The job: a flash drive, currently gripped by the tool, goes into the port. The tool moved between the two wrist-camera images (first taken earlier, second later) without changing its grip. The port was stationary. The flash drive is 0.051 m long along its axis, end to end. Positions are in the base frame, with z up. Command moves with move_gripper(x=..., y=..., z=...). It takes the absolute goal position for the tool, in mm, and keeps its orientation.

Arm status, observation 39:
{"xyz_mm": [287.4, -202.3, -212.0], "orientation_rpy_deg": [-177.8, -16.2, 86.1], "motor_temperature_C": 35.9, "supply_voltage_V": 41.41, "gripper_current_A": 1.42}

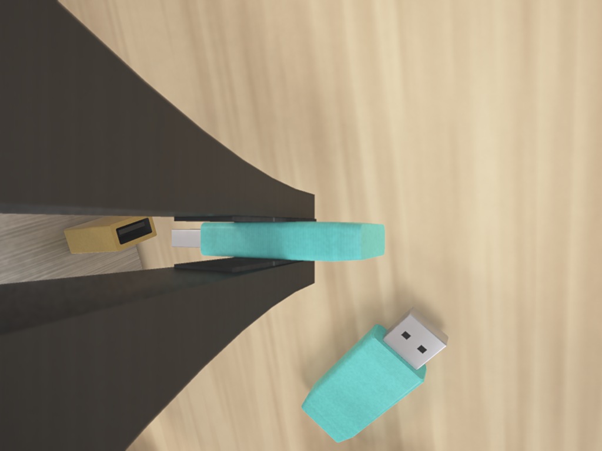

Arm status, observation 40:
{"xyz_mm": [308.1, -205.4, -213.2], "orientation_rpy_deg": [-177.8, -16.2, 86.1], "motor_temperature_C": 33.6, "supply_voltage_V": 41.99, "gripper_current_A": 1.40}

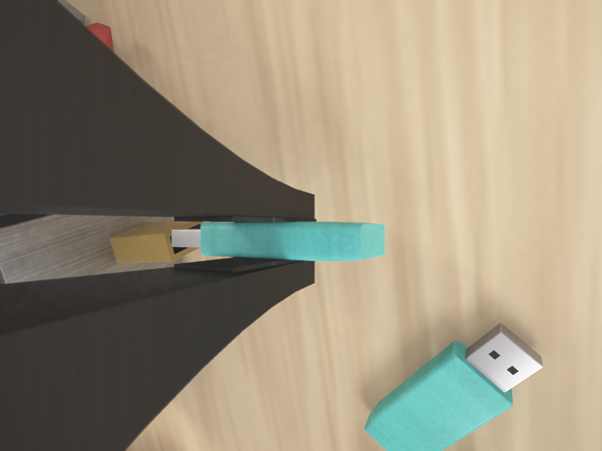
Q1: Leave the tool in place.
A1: move_gripper(x=308.1, y=-205.4, z=-213.2)
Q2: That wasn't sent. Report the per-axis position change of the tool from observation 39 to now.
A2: [20.7, -3.1, -1.2]
